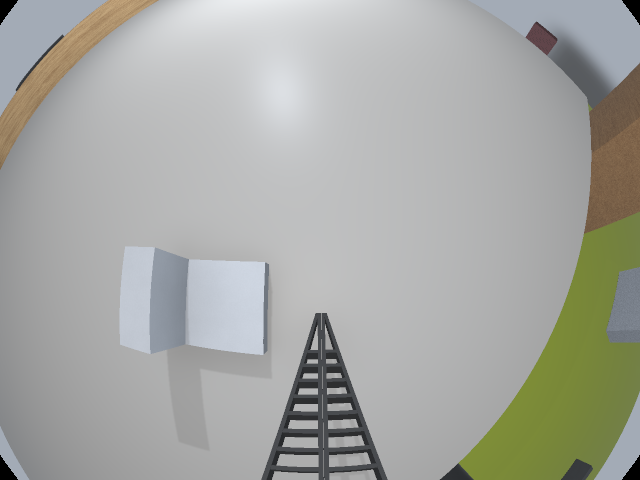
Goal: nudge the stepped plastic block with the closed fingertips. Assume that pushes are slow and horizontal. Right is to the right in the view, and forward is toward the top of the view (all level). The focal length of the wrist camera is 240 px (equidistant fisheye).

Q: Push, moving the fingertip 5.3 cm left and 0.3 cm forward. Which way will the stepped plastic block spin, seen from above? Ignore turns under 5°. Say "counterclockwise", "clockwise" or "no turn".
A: no turn

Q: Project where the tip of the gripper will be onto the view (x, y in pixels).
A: [238, 308]

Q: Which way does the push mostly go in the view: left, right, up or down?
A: left

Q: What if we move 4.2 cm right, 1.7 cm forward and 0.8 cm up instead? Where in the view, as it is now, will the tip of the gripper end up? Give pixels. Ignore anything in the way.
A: [391, 286]

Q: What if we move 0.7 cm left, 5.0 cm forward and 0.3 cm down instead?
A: [311, 237]
